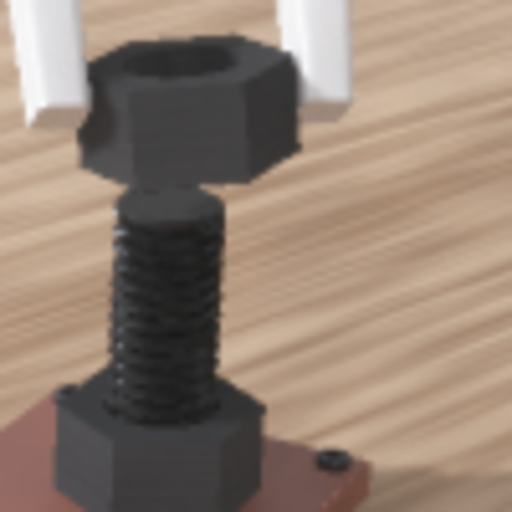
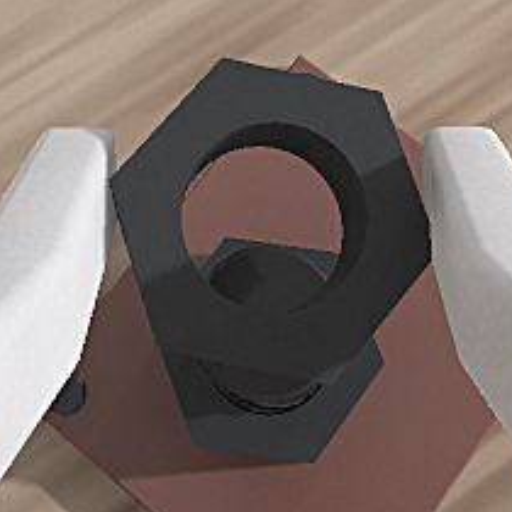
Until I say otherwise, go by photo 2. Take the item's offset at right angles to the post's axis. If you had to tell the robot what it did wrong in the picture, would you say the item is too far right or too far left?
I'd say it's too far left.
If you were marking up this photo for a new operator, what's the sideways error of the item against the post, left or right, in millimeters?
Left, 0.9 mm
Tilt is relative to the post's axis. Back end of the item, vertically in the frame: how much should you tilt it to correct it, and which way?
5°, up
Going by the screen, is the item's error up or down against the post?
The error is up on the screen.
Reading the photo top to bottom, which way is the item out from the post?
Toward the top
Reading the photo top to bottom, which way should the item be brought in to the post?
Toward the bottom
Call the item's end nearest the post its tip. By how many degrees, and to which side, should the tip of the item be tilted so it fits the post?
6° to the right
